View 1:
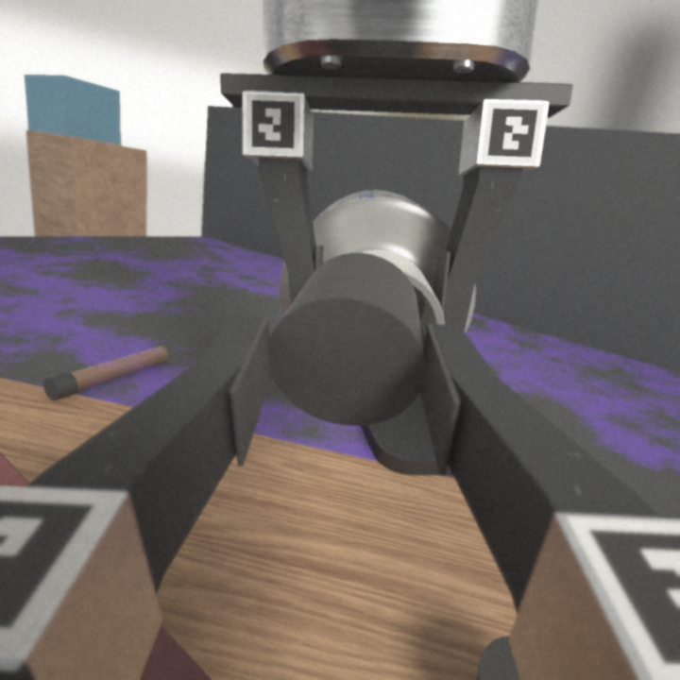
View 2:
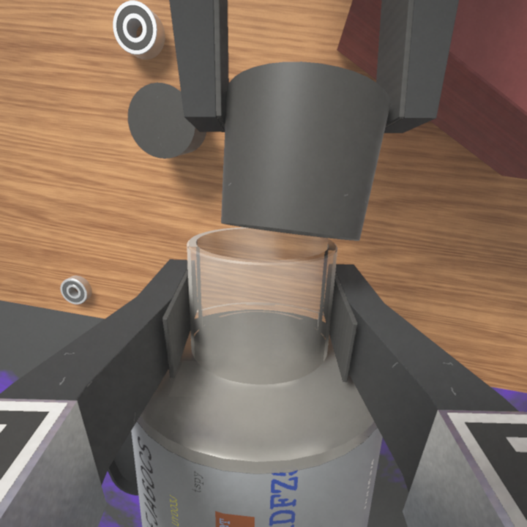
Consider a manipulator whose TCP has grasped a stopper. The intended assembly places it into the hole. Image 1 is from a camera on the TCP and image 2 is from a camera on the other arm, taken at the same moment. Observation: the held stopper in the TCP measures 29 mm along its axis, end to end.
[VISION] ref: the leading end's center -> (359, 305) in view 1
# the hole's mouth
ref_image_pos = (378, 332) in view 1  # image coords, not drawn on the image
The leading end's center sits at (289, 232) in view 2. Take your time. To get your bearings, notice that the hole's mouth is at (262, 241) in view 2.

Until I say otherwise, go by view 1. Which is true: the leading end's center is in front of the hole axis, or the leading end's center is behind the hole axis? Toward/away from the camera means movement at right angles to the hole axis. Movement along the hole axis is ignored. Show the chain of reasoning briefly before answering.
View 1: leading end at (359, 305), hole at (378, 332)
View 2: leading end at (289, 232), hole at (262, 241)
Let g be the gap along the axis, d the offset away from view 1's camera, and s the offset to the right in view 1
s ≈ -5.2 mm
In view 1 it looks -7.8 mm out along the axis: 0.35 g + 0.94 d + 0.06 s = -7.8
In view 2 it looks 2.3 mm out along the axis: 0.97 g + 0.23 d - 0.02 s = 2.3
Solving: g = 4.6 mm, d = -9.7 mm
So: In front

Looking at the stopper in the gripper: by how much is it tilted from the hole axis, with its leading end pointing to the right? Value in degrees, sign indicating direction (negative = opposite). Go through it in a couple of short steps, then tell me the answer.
Leading end at (359, 305)
20 mm back along its center line: (349, 346)
If it were straight, that would be at (358, 330)
The difference has a component of 10.0 px to the left
At about 4.19 px/mm, that's 10.0 / 4.19 = 2.4 mm
Its back end leans asin(2.4 / 20) = 7° that way, so its leading end points to the right
So: 7

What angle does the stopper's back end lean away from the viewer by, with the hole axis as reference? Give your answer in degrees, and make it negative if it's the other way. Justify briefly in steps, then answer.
Leading end at (359, 305)
20 mm back along its center line: (349, 346)
If it were straight, that would be at (358, 330)
The difference has a component of 16.6 px away from the viewer
At about 3.91 px/mm, that's 16.6 / 3.91 = 4.2 mm
Its back end leans asin(4.2 / 20) = 12° that way, so its leading end points toward the viewer
So: 12
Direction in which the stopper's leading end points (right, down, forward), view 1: [0.16, -0.56, 0.82]
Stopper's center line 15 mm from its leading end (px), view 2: (298, 166)
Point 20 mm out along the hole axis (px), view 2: (264, 161)
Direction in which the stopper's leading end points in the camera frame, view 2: [-0.13, 0.99, 0.08]
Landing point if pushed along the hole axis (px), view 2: (288, 251)
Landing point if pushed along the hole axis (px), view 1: (359, 301)
